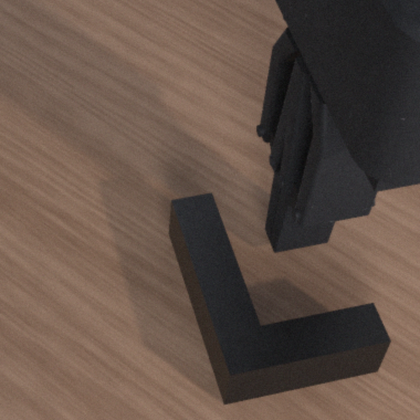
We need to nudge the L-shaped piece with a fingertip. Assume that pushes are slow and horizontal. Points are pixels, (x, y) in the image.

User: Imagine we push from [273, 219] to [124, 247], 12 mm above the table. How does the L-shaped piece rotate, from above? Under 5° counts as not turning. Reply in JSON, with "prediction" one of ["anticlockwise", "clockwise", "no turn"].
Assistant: {"prediction": "anticlockwise"}

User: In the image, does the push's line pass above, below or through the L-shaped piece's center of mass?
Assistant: Above it

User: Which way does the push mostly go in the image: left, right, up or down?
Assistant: left
